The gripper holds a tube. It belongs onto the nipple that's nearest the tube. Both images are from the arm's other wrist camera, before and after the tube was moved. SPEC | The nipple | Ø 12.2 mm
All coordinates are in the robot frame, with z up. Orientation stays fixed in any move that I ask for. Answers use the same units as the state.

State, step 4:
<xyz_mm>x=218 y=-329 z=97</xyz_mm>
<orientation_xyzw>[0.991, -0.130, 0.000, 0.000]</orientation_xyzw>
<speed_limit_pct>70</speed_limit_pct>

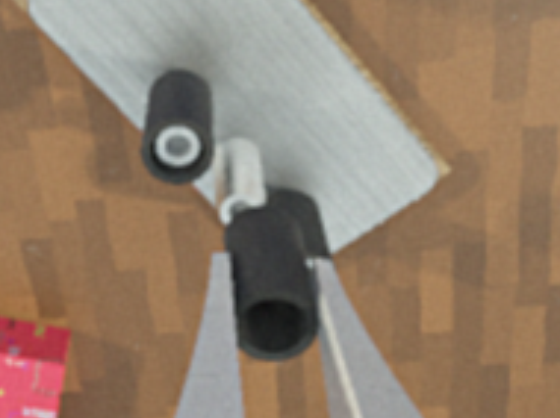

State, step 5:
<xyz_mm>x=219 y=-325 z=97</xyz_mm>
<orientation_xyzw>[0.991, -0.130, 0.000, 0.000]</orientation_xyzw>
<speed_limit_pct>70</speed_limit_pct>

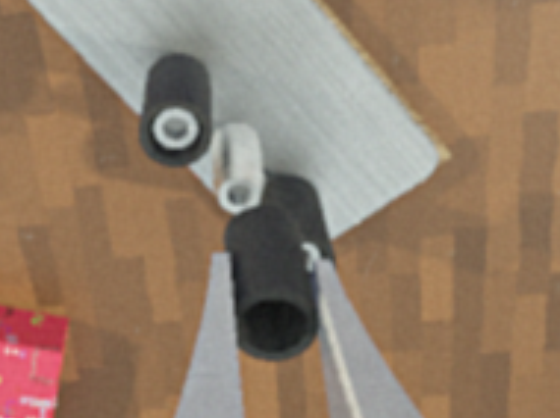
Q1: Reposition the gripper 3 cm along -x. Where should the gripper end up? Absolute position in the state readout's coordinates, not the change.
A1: x=189 y=-325 z=97
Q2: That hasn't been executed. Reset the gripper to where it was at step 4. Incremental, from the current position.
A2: x=-1 y=-4 z=0
